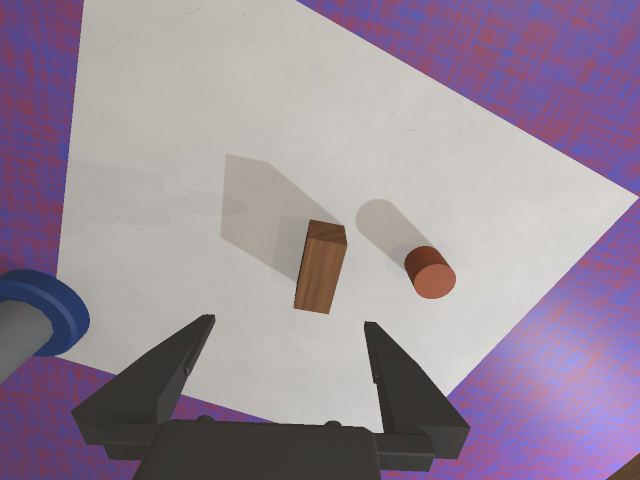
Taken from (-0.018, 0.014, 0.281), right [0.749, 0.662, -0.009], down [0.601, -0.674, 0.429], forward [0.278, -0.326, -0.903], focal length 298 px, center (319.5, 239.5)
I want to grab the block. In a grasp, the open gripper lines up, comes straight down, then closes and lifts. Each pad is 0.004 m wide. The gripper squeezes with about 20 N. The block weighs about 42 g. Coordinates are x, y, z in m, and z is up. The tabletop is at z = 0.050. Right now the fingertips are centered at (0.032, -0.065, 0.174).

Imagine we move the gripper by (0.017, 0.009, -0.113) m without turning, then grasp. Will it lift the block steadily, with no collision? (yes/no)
yes

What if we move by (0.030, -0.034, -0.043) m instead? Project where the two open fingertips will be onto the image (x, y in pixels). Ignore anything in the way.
(247, 328) and (351, 333)

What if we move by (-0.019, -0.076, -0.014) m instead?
(122, 362) and (242, 367)

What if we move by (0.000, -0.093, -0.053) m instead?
(168, 344) and (263, 348)

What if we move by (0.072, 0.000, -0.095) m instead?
(329, 287) and (412, 291)
